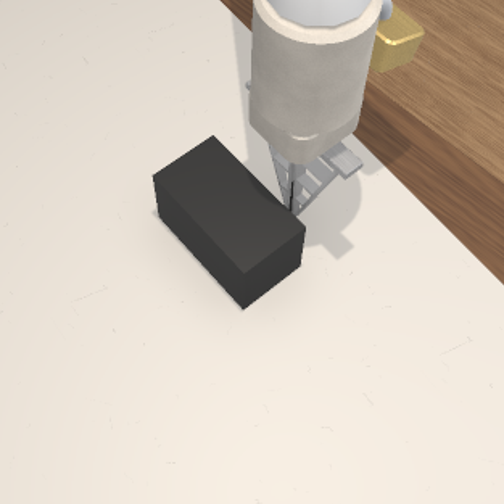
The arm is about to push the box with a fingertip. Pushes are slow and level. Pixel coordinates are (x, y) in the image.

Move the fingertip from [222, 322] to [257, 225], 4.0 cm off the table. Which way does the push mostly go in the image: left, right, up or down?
up

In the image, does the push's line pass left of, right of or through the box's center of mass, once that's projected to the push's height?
Right of it

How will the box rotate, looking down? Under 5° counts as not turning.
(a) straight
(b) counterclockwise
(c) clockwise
b
